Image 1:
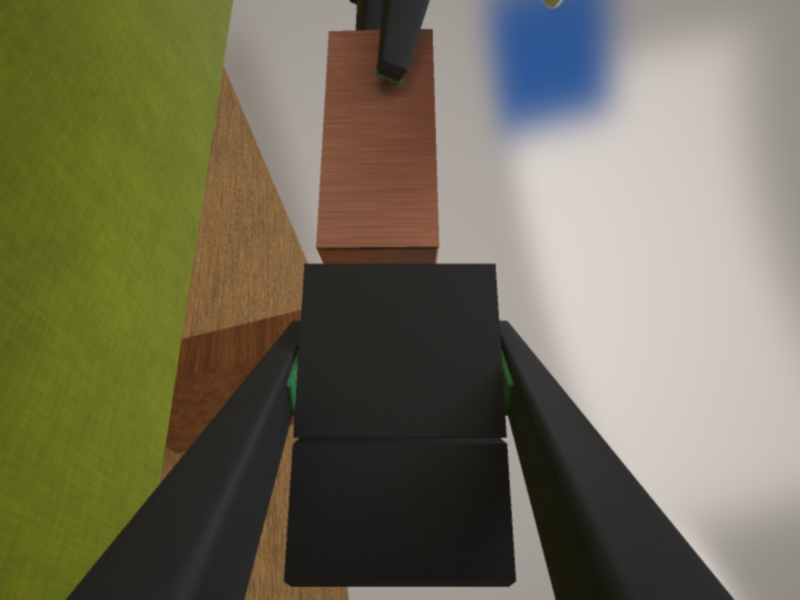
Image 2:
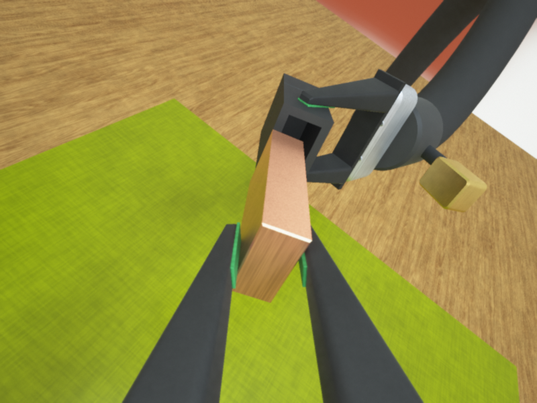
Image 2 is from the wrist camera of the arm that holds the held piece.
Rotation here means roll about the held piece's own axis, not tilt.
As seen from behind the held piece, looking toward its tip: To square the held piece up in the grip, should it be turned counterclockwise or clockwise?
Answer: Counterclockwise
